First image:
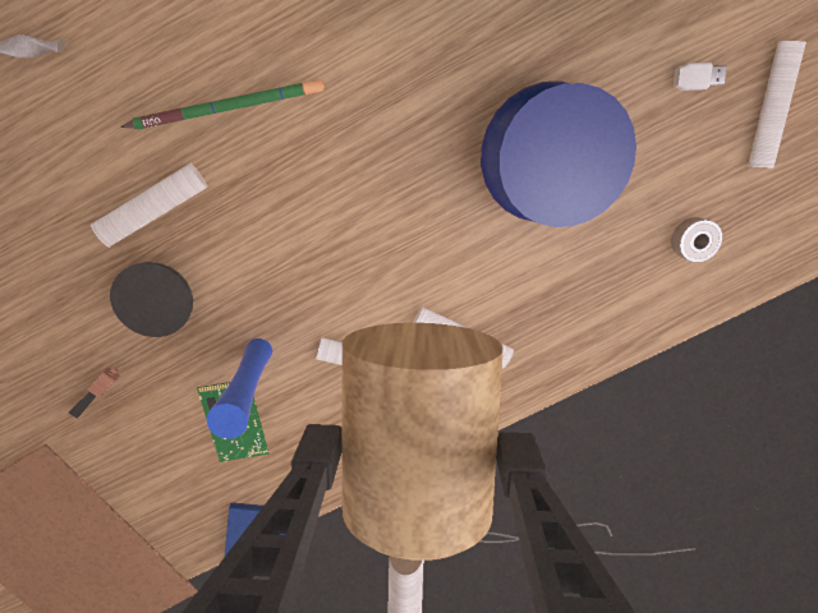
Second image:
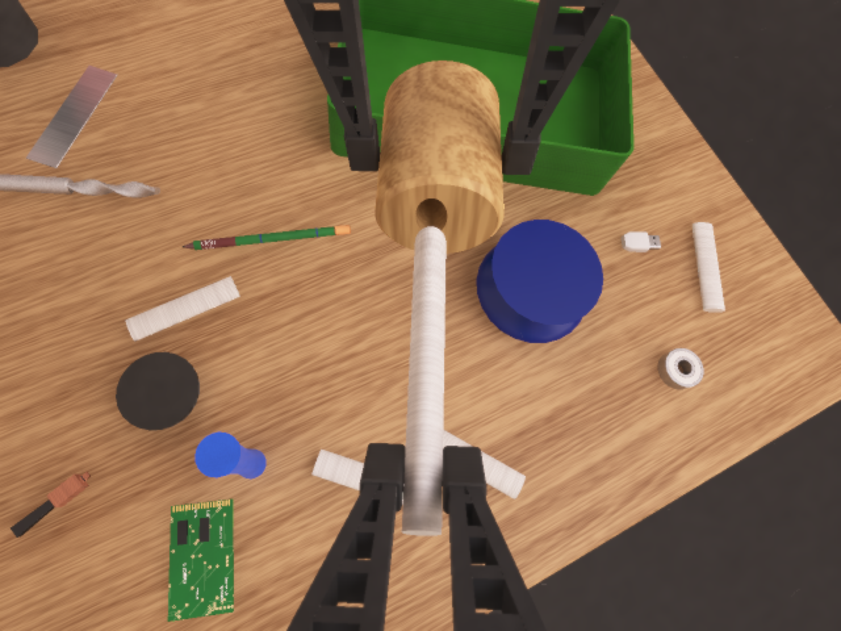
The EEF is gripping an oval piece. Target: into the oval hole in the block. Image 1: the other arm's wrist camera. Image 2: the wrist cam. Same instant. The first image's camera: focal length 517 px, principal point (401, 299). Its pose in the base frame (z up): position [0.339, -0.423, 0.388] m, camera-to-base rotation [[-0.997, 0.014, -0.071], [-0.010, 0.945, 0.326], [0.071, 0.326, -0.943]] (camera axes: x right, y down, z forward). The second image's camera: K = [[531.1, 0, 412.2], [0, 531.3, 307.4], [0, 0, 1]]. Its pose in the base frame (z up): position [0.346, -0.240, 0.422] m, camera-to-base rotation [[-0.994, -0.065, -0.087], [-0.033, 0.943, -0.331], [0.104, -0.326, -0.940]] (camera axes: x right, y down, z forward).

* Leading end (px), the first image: (406, 550)
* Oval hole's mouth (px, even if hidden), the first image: (407, 518)
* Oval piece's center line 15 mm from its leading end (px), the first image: (405, 597)
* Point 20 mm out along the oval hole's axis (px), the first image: (405, 582)
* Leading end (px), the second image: (430, 244)
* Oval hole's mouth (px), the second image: (431, 217)
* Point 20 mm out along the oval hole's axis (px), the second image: (429, 272)
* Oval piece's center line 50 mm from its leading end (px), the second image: (425, 405)
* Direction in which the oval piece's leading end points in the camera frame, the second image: [0.04, -0.89, 0.45]
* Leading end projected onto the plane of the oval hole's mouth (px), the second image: (431, 217)
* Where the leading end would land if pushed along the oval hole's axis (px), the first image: (407, 518)
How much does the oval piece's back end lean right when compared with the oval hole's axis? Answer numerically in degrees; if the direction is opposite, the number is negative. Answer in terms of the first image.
0
